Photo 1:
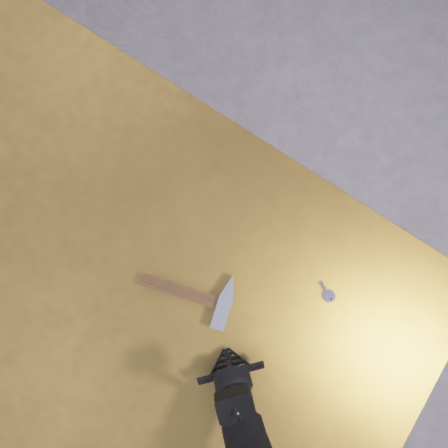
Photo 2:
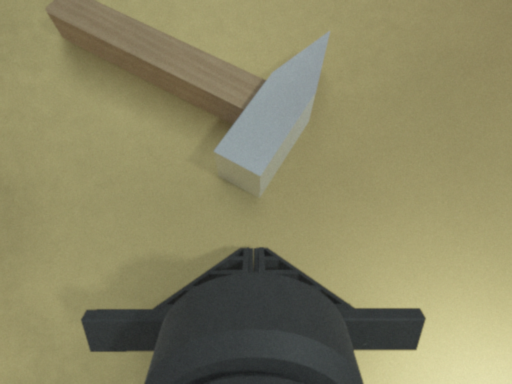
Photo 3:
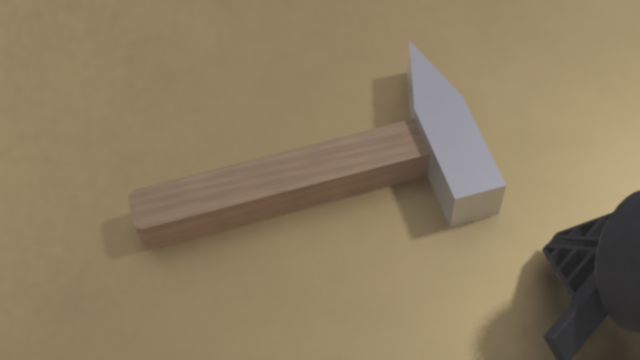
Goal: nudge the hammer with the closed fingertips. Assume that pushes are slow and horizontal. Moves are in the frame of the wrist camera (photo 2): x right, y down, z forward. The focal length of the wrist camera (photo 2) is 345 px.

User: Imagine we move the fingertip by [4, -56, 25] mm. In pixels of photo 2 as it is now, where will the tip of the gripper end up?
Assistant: [261, 146]

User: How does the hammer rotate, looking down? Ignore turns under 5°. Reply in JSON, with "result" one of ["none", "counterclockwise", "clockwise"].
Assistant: {"result": "none"}

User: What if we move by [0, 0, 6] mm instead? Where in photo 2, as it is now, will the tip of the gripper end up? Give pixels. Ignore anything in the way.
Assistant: [253, 250]

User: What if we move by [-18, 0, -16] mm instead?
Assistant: [214, 258]

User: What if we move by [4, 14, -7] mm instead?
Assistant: [262, 282]
